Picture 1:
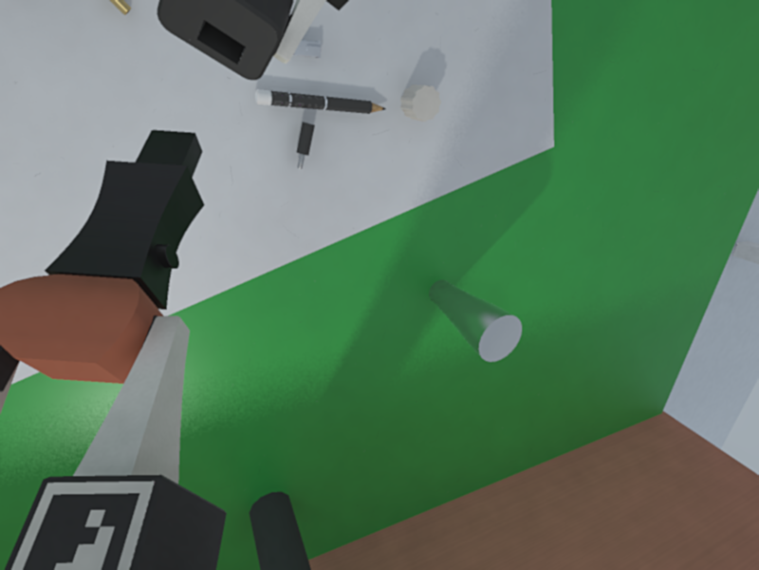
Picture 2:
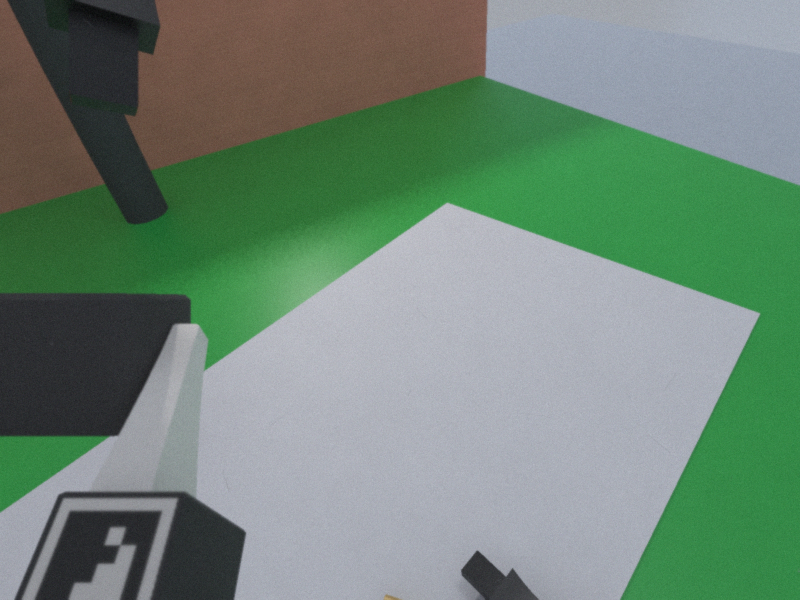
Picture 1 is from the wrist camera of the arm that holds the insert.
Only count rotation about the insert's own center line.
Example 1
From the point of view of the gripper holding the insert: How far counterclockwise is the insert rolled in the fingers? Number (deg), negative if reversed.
-4

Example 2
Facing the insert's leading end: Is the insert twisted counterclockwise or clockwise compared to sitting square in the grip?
Counterclockwise

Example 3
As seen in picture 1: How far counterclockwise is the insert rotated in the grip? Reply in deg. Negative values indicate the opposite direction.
-4
